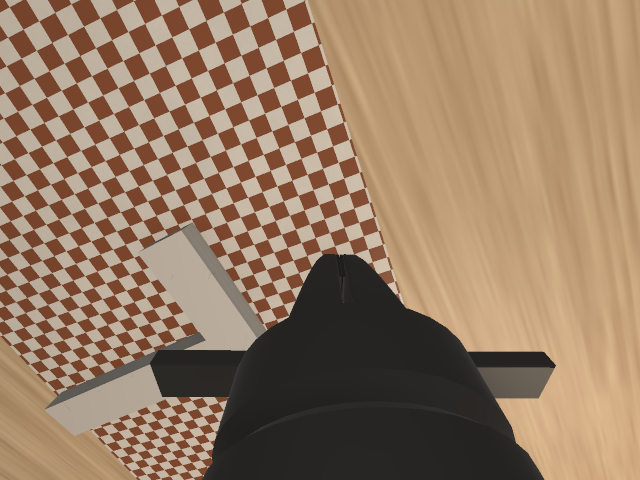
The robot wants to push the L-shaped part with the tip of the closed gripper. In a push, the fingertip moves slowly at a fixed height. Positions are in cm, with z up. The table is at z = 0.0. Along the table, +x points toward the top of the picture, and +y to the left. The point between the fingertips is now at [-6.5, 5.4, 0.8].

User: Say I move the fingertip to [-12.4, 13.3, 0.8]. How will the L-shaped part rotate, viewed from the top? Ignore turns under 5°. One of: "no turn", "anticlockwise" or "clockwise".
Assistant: clockwise

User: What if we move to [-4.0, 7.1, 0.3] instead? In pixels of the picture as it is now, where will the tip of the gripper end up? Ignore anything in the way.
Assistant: [306, 216]

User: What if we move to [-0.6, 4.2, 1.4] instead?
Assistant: [371, 147]

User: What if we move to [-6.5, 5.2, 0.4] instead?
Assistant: [341, 263]

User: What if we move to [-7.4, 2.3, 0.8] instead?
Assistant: [396, 281]
